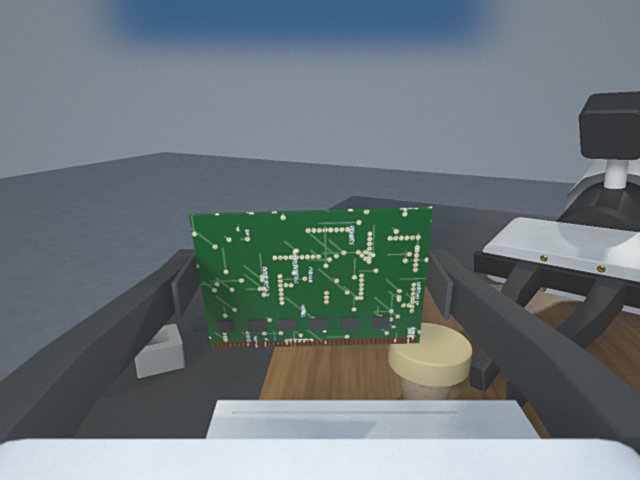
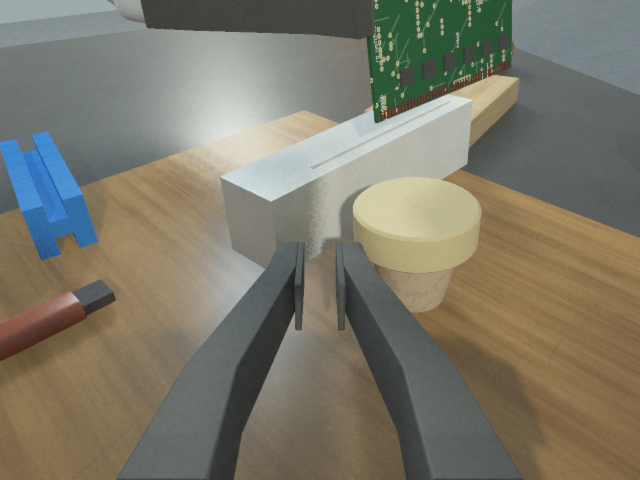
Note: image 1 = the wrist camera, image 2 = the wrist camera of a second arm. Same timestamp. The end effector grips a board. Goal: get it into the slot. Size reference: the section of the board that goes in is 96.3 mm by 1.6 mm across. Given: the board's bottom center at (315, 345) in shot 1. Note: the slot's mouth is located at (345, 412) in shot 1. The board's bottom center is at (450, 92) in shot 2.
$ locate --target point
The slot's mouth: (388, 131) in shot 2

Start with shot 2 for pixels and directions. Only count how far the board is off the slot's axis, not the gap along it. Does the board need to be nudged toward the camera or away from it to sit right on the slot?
Away from it

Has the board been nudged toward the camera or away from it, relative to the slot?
Toward it

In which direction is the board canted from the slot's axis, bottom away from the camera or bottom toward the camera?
Toward

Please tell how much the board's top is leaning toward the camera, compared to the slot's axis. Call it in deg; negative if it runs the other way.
-6.2

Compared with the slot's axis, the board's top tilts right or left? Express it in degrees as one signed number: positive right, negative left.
-5.5
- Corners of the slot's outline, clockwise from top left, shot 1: (237, 410), (452, 410), (453, 414), (236, 414)
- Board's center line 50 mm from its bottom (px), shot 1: (311, 250)
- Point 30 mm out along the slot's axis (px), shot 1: (346, 352)
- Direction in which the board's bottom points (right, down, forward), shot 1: [0.03, 0.89, 0.46]
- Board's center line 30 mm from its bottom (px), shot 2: (448, 16)
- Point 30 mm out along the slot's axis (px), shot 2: (389, 64)
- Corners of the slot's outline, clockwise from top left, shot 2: (313, 166), (446, 102), (450, 102), (317, 167)
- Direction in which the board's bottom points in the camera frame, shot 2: [0.14, 0.89, 0.44]
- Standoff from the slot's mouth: 19 mm
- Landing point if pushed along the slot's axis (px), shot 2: (447, 134)
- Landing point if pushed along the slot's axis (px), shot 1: (315, 379)
